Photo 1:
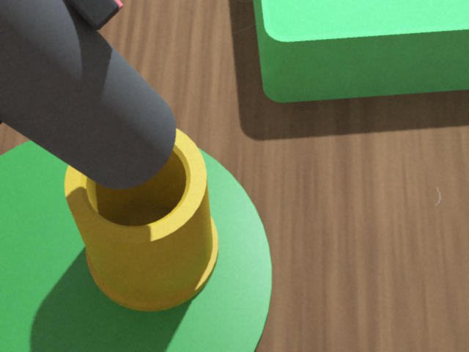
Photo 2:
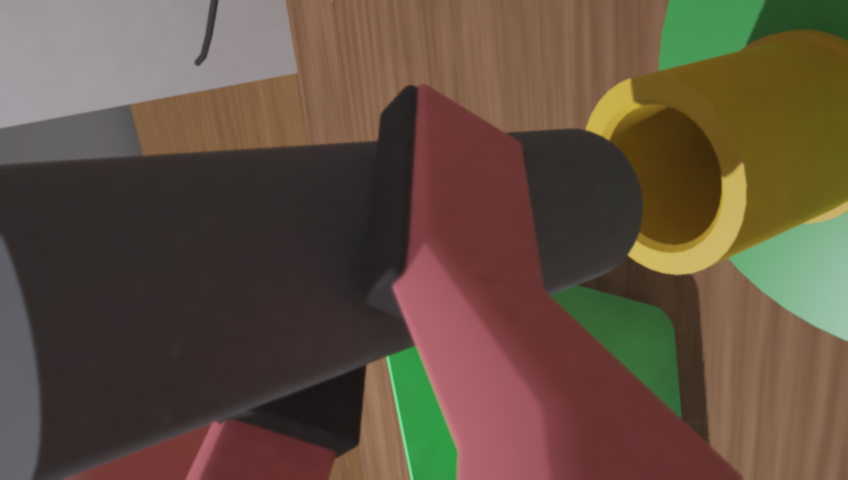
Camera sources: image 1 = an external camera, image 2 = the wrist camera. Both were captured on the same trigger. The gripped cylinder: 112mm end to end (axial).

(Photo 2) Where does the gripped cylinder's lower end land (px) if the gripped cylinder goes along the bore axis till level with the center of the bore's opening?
(654, 176)
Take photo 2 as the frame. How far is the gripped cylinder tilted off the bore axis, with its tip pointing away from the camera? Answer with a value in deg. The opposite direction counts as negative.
19
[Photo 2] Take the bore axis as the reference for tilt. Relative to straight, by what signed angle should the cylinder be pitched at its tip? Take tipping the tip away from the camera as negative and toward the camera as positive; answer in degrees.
+19°
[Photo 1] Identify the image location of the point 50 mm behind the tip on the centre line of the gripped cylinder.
(39, 66)
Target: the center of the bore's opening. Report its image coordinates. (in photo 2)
(654, 177)
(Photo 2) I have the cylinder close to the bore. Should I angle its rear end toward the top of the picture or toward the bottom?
Bottom
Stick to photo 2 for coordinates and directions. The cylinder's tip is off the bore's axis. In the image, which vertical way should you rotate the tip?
Up
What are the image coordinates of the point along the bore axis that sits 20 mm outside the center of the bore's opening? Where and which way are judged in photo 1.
(127, 146)
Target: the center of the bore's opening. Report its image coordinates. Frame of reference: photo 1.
(135, 178)
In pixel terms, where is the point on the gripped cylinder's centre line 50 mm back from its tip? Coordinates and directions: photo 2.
(409, 240)
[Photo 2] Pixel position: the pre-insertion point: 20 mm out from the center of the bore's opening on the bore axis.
(590, 200)
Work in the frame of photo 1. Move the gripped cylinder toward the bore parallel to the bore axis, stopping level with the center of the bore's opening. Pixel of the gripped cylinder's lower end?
(136, 179)
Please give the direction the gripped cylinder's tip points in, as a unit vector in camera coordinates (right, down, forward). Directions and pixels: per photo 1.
[0.29, 0.30, 0.91]
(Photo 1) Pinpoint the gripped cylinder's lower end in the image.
(125, 137)
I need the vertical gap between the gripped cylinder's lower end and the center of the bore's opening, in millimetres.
25.4 mm
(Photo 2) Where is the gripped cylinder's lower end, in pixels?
(571, 205)
